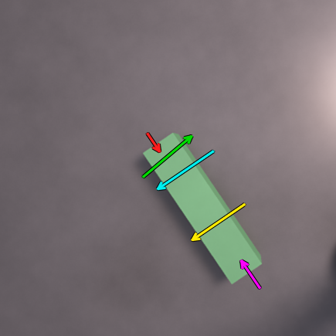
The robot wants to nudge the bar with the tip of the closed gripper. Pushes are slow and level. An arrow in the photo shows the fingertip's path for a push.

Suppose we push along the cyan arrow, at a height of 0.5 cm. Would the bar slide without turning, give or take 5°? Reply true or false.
false
